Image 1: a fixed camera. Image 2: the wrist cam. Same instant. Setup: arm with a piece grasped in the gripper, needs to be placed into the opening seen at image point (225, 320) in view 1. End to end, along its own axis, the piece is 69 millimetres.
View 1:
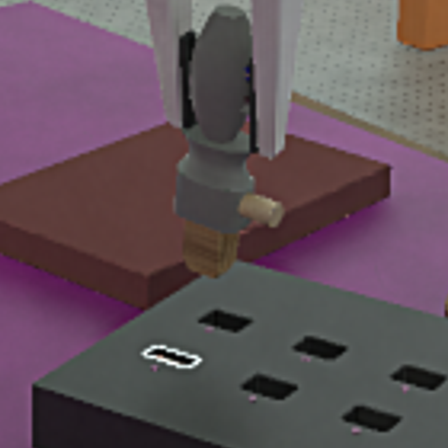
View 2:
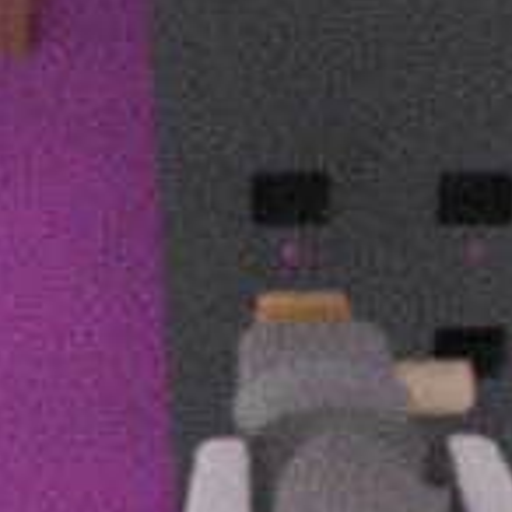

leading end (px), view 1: (208, 269)
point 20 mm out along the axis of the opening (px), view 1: (227, 247)
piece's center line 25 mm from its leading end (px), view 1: (215, 179)
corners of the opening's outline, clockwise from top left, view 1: (196, 320), (215, 308), (254, 320), (236, 332)
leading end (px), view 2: (299, 312)
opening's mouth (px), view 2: (290, 201)
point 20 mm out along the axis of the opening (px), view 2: (292, 245)
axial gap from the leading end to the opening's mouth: 18 mm
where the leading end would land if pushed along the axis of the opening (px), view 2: (297, 267)
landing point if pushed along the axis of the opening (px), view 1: (206, 336)

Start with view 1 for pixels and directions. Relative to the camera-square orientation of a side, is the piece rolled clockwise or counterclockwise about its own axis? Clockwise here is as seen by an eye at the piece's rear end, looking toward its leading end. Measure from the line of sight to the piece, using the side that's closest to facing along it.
clockwise

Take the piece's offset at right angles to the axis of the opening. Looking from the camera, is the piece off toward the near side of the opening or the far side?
Near side

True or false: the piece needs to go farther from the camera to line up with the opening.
True

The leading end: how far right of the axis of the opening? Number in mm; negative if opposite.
-5

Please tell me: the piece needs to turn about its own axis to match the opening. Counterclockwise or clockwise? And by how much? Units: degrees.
2° counterclockwise

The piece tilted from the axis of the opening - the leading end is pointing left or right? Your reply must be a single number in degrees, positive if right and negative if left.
-3

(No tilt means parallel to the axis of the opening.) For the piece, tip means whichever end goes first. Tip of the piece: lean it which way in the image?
Right

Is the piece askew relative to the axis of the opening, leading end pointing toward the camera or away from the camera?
away

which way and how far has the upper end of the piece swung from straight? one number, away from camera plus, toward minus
-6°
